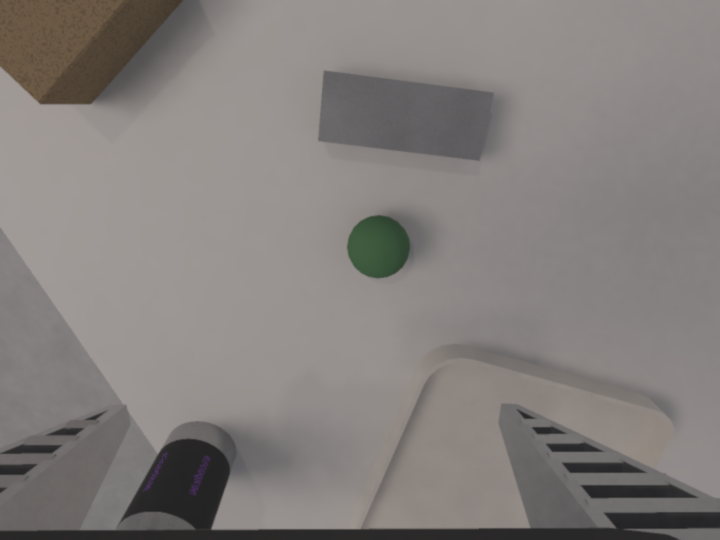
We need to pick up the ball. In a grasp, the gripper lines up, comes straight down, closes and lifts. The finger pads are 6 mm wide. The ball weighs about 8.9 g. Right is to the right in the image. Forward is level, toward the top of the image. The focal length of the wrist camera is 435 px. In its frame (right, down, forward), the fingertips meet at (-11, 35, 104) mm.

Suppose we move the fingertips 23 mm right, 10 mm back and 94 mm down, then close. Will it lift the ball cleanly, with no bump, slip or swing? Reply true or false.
false
